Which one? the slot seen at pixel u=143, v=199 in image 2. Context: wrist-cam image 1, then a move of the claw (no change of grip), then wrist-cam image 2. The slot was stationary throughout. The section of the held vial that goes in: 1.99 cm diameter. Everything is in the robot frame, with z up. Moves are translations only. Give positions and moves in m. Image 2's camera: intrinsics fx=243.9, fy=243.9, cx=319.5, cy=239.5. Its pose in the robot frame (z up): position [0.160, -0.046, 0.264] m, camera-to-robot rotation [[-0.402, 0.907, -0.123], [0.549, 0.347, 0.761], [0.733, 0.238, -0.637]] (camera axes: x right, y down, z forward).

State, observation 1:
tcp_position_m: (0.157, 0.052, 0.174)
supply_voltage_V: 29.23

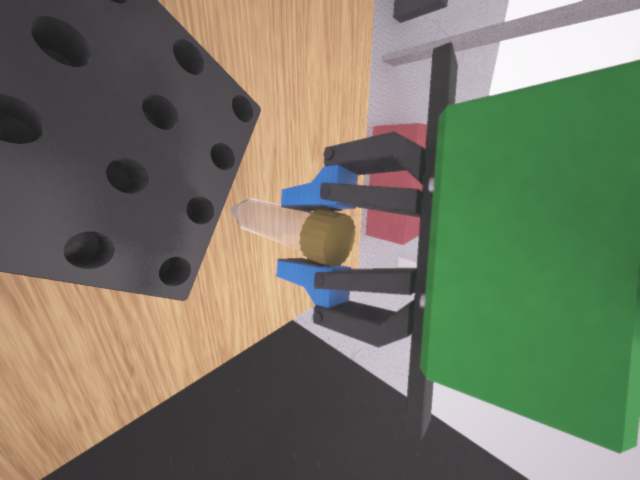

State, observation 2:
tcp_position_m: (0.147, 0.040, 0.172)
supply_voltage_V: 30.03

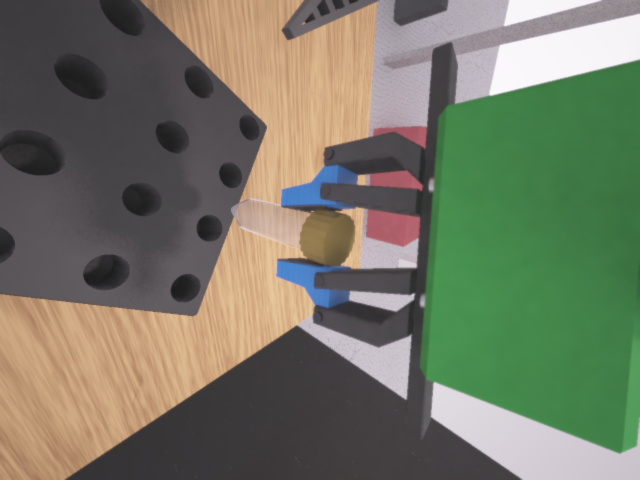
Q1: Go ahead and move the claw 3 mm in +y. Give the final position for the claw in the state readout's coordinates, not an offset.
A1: (0.147, 0.043, 0.172)

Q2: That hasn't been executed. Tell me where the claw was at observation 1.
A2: (0.157, 0.052, 0.174)

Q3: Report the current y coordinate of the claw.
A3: 0.040

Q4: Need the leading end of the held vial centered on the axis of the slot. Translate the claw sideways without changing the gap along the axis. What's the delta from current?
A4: (0.010, -0.036, 0.002)
